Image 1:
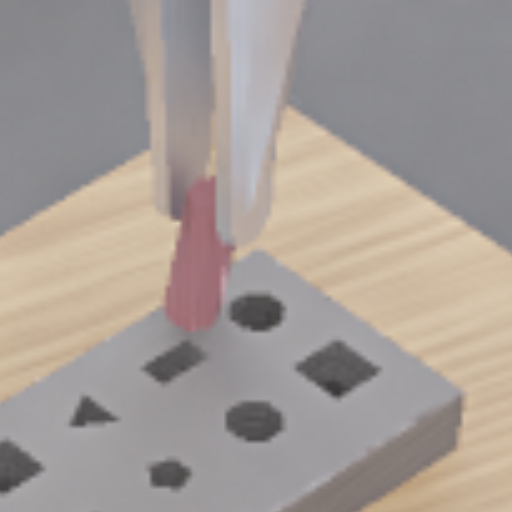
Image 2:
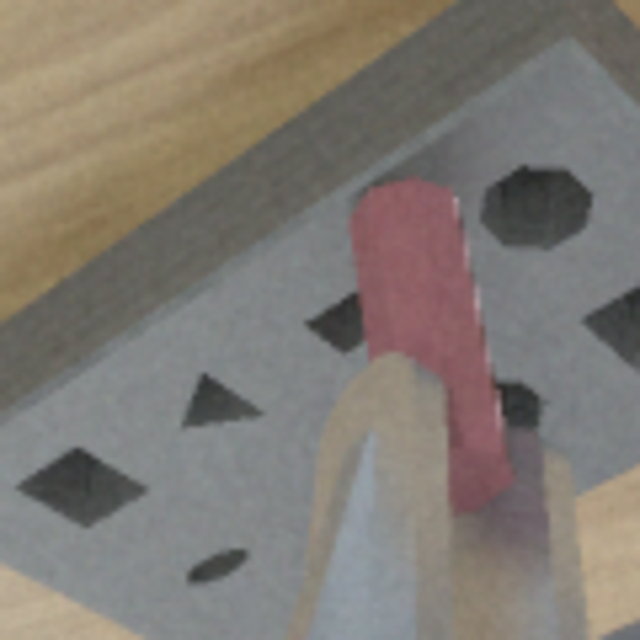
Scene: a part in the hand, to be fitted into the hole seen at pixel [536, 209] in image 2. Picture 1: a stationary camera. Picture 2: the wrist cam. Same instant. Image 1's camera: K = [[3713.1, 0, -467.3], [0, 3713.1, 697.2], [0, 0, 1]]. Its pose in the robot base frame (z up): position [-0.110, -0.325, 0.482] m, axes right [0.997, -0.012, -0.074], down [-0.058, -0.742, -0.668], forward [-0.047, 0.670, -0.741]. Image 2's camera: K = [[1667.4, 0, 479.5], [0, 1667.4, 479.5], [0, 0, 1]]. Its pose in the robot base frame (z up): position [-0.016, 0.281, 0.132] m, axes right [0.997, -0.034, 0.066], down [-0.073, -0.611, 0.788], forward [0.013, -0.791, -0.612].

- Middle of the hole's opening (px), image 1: (256, 311)
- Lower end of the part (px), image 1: (191, 310)
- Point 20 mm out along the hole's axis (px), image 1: (264, 227)
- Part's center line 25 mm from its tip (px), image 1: (213, 211)
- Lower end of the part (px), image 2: (405, 218)
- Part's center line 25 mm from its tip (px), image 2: (445, 445)
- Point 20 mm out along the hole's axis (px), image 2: (557, 375)
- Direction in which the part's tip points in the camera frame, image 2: [-0.15, -0.83, 0.54]
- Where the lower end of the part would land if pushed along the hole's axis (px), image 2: (405, 213)
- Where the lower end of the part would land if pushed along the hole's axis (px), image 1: (191, 313)
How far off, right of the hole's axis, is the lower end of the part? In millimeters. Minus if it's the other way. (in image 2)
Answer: -12
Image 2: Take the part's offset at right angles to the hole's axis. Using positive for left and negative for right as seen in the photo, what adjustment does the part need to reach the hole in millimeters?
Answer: -12 mm
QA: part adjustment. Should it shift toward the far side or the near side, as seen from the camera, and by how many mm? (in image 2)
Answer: Far side, 1 mm
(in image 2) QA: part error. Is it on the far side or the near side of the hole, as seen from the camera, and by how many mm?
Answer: Near side, 1 mm
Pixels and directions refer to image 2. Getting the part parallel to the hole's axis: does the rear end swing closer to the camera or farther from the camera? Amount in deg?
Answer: Closer, 4.7 deg
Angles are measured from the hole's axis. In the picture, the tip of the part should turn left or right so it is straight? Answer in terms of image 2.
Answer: right
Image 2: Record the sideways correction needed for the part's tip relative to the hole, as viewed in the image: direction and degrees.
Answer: Right, 4.8°
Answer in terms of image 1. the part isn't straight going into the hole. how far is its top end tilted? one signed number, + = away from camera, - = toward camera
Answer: -3.5°
